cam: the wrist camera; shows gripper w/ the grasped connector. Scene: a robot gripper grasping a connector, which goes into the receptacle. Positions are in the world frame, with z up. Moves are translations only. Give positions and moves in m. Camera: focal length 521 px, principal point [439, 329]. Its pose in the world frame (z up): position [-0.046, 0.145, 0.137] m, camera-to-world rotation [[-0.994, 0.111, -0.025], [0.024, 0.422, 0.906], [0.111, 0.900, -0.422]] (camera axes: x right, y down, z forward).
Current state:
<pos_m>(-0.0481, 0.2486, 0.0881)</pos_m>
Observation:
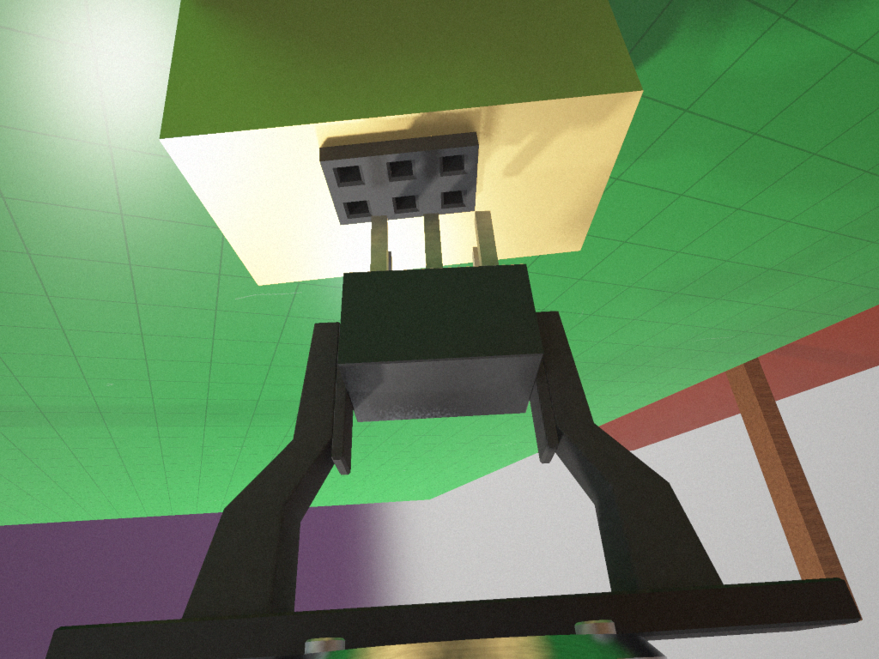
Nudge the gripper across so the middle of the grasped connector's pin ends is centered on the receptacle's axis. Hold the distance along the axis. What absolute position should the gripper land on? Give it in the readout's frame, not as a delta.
(-0.0427, 0.2414, 0.0881)

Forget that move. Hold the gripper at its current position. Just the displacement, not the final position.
(0.0000, 0.0000, 0.0000)
